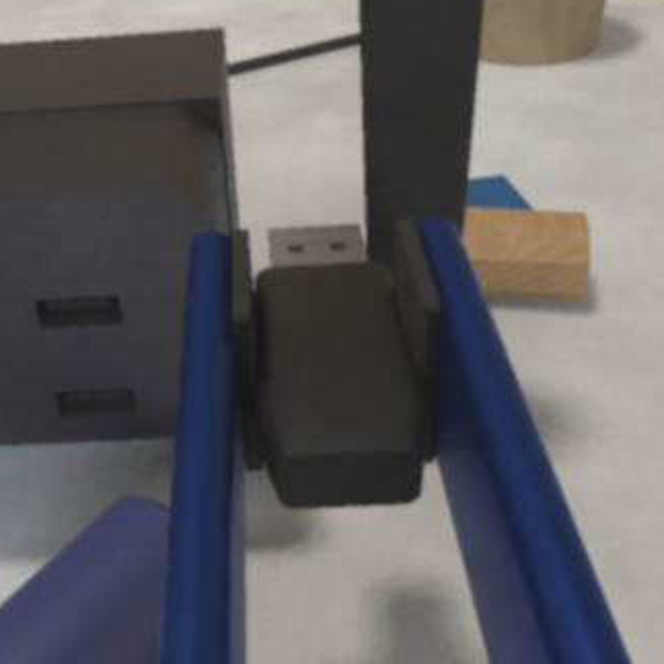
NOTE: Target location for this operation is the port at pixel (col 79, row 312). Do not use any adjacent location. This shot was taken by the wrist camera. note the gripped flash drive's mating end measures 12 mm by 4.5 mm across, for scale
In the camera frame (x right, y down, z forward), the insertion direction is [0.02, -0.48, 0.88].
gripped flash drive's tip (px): (314, 239)
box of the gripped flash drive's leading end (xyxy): [267, 222, 359, 256]
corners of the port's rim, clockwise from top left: (34, 300), (118, 295), (123, 324), (40, 328)
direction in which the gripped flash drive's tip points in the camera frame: [0.02, -0.48, 0.88]
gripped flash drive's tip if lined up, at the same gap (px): (70, 345)
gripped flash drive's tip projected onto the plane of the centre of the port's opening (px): (309, 210)
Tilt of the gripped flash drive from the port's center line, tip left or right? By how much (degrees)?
0 degrees
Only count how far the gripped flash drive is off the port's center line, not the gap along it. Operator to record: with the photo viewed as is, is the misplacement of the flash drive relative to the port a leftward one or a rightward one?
Rightward
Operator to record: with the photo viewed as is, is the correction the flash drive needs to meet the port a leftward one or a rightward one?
Leftward
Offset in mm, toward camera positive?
20.9 mm
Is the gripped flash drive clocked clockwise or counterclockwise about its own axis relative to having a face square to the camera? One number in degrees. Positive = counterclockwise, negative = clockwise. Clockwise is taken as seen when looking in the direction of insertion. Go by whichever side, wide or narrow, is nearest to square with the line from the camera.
-5
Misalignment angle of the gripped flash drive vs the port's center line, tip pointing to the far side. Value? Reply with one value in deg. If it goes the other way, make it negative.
0
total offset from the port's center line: 38.3 mm
